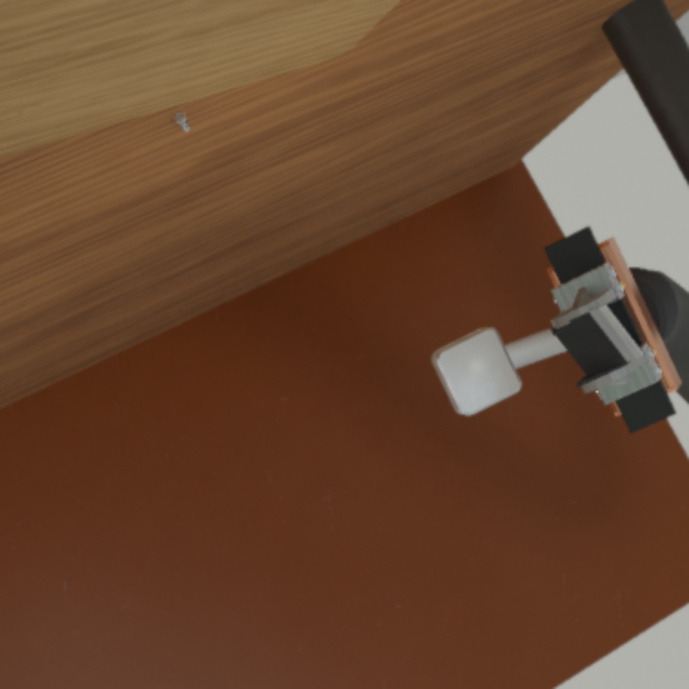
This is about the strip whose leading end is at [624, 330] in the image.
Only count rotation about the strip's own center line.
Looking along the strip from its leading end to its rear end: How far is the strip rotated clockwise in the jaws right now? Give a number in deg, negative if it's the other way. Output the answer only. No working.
-17
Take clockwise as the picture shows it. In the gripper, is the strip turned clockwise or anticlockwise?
Anticlockwise
